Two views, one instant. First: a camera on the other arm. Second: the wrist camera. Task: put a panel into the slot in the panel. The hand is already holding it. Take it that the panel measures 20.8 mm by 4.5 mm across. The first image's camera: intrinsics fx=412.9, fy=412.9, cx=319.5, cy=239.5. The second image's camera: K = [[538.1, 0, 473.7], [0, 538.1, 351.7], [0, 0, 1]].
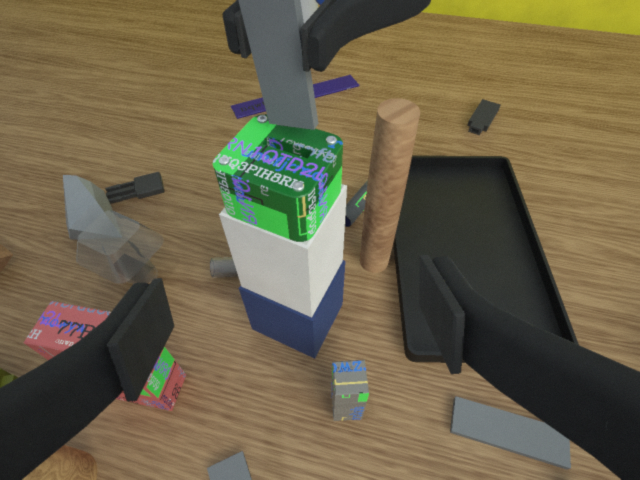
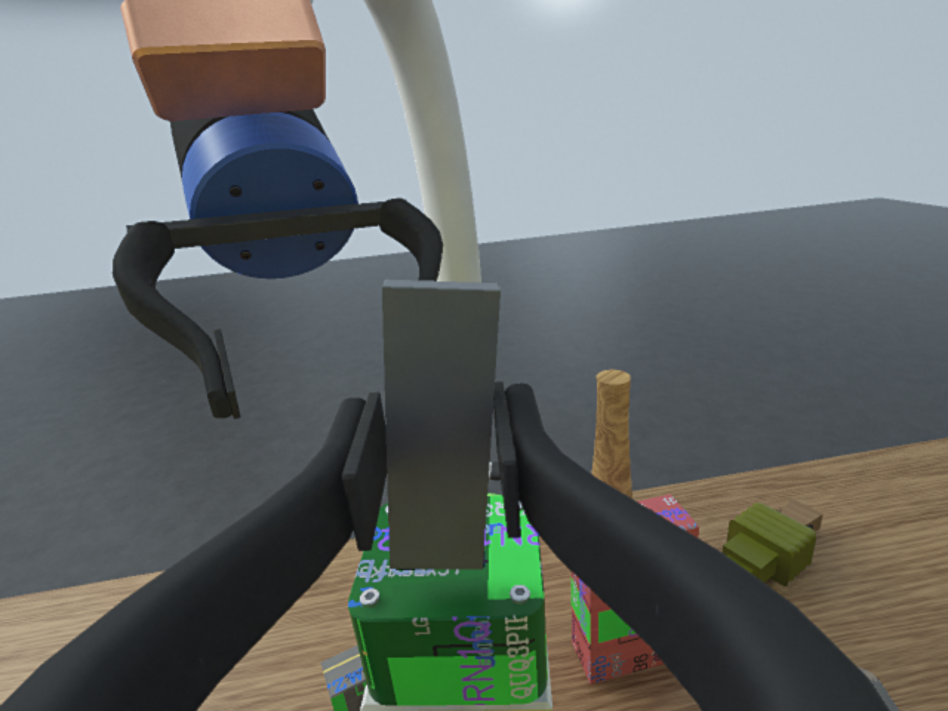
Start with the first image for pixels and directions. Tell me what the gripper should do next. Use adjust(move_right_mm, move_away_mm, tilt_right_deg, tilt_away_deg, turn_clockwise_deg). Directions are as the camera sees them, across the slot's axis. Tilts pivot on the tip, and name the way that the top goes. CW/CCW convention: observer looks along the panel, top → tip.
adjust(-3.4, -6.5, 6, -4, 4)

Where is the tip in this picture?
[293, 124]

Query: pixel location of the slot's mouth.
[287, 147]

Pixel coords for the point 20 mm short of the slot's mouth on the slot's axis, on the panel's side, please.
[283, 106]

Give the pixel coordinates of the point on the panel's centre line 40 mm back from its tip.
[273, 24]

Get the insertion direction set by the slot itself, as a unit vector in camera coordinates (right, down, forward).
[0.01, 0.61, 0.80]

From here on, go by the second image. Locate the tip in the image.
[436, 562]

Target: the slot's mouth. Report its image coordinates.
[440, 560]

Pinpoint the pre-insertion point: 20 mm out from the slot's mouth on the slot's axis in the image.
[431, 494]

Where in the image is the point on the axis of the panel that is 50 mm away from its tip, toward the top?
[440, 363]

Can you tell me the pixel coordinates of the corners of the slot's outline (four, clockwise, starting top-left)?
[399, 554], [485, 551], [484, 567], [395, 570]

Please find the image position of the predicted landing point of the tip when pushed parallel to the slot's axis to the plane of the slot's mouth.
[439, 584]

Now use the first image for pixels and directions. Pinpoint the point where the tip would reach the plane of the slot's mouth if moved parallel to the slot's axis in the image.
[294, 136]

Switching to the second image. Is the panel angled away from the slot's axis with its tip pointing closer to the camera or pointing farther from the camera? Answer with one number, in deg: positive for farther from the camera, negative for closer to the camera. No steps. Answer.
1

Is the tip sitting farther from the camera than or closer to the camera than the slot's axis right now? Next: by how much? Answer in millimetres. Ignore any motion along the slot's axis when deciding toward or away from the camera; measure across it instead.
closer, 7.2 mm

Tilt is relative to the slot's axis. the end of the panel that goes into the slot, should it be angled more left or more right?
right

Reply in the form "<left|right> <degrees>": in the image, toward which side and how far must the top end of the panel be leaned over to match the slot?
left 7
